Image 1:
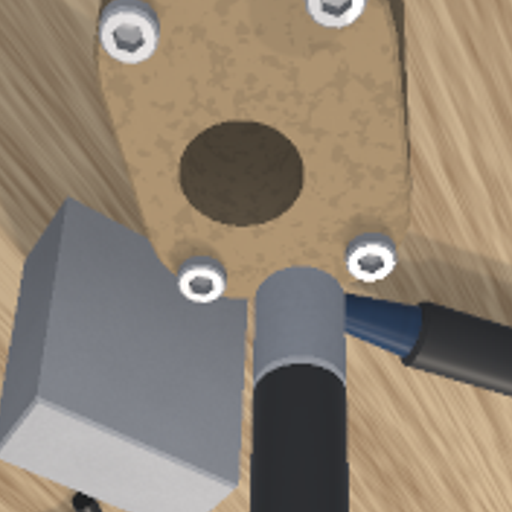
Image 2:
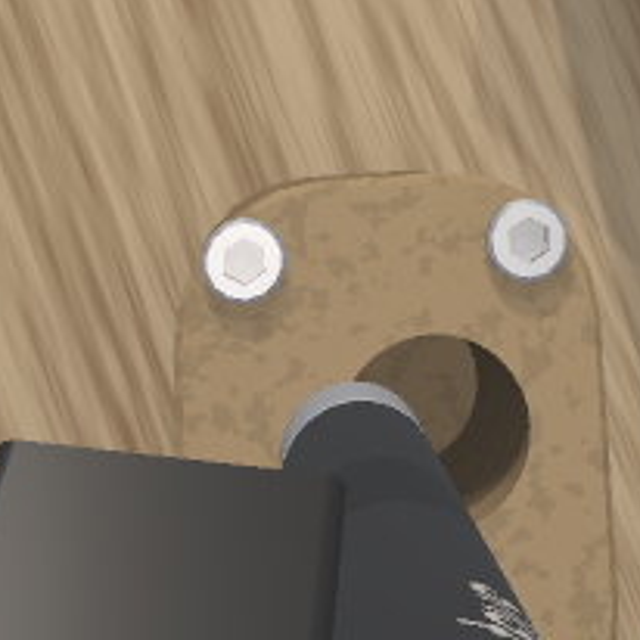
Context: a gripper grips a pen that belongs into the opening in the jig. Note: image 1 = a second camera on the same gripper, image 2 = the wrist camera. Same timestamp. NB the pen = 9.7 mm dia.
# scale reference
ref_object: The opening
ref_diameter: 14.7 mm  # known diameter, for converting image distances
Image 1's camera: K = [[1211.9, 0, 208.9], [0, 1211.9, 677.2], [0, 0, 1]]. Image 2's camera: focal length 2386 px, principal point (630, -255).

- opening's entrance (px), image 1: (241, 175)
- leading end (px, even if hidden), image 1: (299, 294)
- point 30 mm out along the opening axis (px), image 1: (230, 371)
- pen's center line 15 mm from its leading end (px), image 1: (299, 400)
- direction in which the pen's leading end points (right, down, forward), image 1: [0.04, -0.88, 0.48]
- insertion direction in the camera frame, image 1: [0.05, -0.88, 0.48]
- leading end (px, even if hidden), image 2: (352, 454)
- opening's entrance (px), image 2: (433, 434)
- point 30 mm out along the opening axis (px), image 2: (471, 486)
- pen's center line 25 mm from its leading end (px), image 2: (365, 505)
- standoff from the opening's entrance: 19 mm
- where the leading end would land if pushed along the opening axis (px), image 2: (340, 424)
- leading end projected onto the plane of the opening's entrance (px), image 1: (302, 176)

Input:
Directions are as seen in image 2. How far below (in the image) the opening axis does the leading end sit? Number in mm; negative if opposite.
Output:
-1

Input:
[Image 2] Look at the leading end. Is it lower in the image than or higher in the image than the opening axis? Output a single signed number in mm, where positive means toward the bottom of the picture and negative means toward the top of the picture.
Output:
-1

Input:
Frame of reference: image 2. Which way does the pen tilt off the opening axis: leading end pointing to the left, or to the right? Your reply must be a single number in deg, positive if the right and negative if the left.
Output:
+1

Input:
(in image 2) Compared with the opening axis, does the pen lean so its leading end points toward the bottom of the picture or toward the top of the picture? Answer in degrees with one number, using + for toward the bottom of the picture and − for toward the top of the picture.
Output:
0

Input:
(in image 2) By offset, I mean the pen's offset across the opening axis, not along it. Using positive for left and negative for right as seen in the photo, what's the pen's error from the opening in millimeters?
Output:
+7 mm
